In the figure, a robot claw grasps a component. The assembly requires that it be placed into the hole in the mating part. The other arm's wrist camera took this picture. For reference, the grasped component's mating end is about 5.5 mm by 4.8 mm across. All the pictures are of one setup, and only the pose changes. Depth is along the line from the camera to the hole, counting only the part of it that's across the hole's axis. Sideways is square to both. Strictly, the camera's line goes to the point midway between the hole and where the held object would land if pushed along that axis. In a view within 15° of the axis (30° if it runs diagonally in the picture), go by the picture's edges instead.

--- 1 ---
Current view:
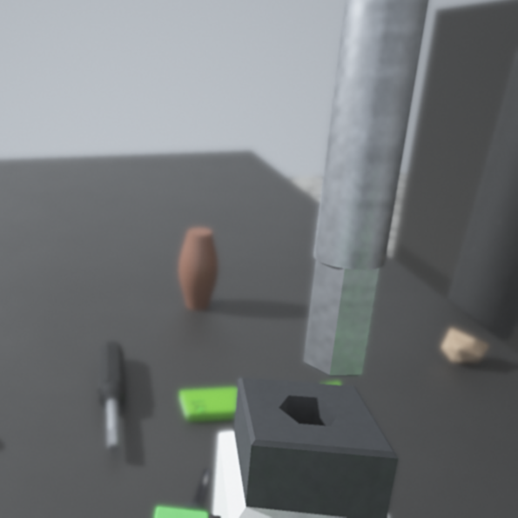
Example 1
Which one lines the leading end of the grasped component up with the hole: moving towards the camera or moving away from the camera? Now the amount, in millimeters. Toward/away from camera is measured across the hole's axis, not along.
4 mm away
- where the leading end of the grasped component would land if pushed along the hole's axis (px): (322, 438)

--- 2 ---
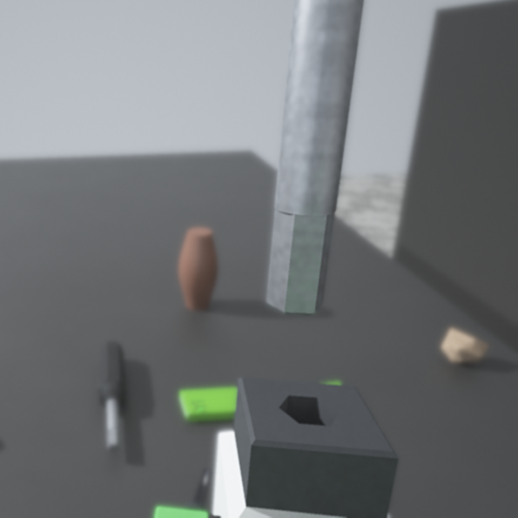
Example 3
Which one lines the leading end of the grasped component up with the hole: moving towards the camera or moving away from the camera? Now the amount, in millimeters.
1 mm towards
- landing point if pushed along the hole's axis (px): (283, 399)
